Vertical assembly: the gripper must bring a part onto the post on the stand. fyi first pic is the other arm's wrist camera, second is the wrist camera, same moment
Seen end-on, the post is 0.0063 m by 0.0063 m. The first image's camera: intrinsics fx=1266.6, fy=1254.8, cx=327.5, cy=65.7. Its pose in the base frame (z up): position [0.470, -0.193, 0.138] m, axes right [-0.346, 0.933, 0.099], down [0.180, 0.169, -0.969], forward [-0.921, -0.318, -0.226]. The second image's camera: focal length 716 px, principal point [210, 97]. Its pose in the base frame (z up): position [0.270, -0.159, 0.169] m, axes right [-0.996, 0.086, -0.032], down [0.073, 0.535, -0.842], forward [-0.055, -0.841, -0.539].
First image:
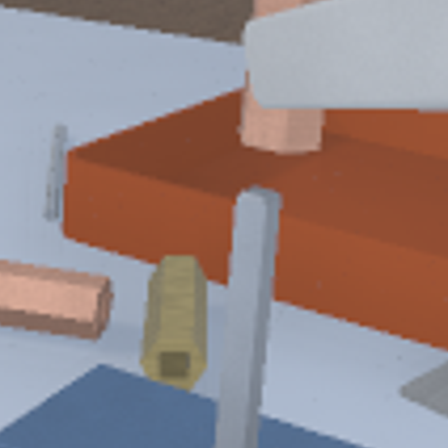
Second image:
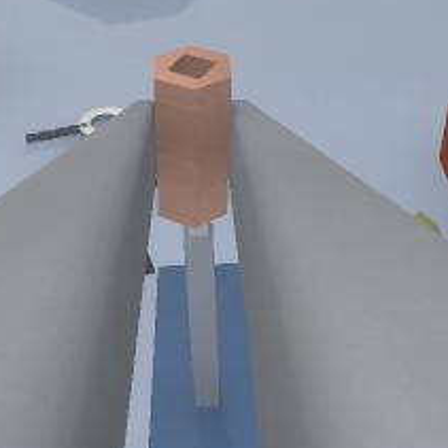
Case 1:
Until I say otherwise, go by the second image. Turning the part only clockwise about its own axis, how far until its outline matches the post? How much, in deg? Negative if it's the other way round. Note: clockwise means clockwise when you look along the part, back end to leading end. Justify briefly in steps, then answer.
Across its leading end, its midline runs from [160, 192] to [225, 214]
Matched to the post, that would run from [155, 203] to [228, 202]
So it's rolled about 28° clockwise
Answer: -28
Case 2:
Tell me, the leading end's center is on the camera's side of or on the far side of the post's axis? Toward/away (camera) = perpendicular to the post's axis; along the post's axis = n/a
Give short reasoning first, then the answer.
The second image: leading end at [192, 203], post at [198, 229]
The first image: leading end at [278, 142], post at [259, 191]
Let g be the gap along the axis, d the offset away from the second image's camera, and s the offset to the right in the second image
s ≈ -0.9 mm
In the second image it looks 5.3 mm out along the axis: 0.73 g + 0.68 d = 5.3
In the first image it looks 2.6 mm across the axis (right is positive): -0.92 d + 0.4 s = 2.6
Solving: g = 10.3 mm, d = -3.2 mm
Answer: camera's side
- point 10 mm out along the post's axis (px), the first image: [264, 139]
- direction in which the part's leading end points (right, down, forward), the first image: [-0.12, 0.97, 0.19]
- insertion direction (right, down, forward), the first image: [-0.10, 0.97, 0.23]
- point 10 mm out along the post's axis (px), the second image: [196, 193]
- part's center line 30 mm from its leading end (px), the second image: [192, 76]
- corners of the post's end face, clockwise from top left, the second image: [186, 221], [210, 220], [210, 237], [186, 238]
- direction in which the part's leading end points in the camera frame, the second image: [-0.01, 0.84, 0.54]
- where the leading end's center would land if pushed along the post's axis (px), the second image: [194, 240]
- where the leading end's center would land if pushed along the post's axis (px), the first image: [273, 196]
